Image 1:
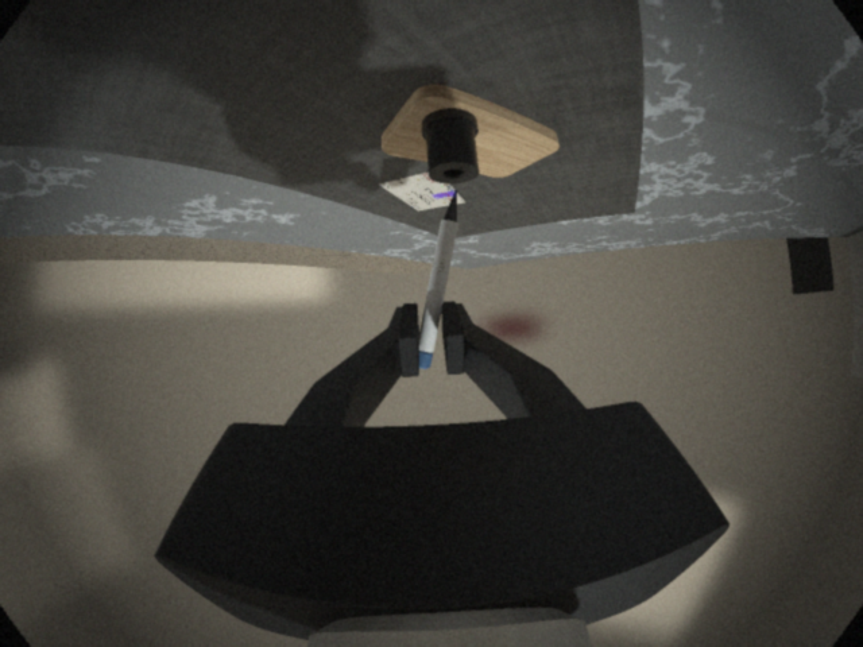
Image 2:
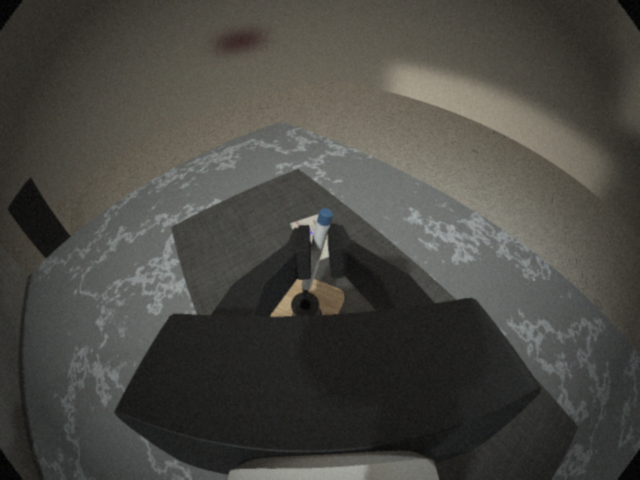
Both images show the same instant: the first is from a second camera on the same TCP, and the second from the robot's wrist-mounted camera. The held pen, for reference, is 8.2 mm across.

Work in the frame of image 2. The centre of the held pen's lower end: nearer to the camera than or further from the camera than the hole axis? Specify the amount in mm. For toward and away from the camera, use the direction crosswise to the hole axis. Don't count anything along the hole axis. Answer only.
further, 2.1 mm
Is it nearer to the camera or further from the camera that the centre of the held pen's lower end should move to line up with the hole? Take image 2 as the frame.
nearer
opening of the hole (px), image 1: (453, 173)
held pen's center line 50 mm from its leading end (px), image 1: (436, 293)
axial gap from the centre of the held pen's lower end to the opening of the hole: 7.6 mm
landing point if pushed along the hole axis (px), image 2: (304, 302)
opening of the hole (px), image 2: (304, 304)
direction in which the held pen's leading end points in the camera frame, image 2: [-0.20, 0.74, 0.64]
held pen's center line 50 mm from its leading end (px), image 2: (314, 255)
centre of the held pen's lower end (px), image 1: (456, 189)
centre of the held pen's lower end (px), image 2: (303, 297)
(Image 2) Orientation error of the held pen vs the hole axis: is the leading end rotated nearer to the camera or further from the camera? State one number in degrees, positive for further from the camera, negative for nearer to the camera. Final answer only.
-4
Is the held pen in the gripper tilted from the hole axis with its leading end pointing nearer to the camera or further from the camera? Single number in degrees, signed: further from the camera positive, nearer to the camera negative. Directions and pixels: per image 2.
-4
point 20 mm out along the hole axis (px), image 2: (302, 292)
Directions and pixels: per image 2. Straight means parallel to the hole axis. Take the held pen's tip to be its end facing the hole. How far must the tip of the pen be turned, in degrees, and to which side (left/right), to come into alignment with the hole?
15 degrees, right
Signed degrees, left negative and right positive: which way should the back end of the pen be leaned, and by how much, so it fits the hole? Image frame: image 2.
-15°
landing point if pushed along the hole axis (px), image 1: (454, 175)
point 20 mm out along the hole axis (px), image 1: (456, 212)
